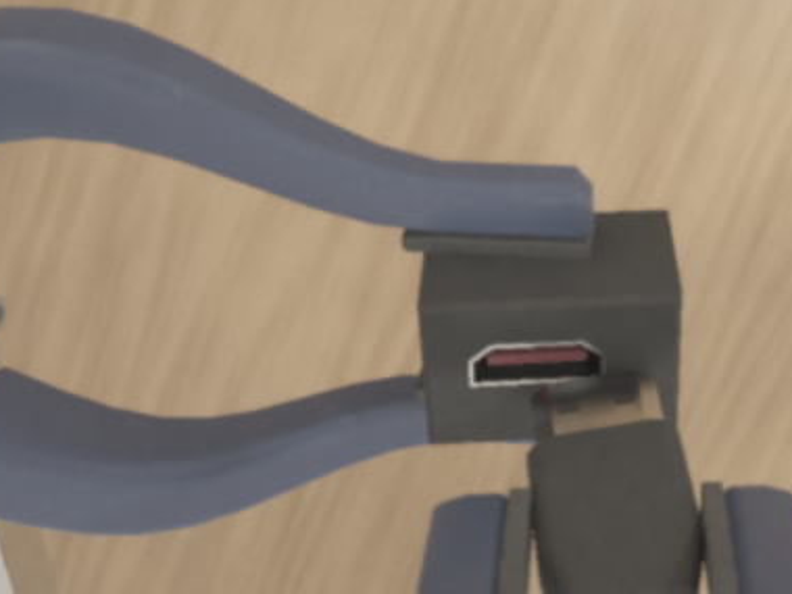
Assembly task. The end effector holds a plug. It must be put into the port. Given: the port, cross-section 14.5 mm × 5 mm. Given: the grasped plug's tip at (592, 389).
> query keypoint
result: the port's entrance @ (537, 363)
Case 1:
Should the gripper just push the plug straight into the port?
No. Tilt the plug's back end 5° to the left, pivoting on its leading end. Turn it 3° clockwise, as seen from its back end. Shift the plug 6.1 mm to the left and 2.6 mm toward the viewer. Then slide it straight in.

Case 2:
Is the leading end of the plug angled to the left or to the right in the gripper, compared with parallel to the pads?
Left
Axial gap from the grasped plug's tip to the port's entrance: 1.9 mm
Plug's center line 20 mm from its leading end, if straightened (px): (602, 544)
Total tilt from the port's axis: 5°
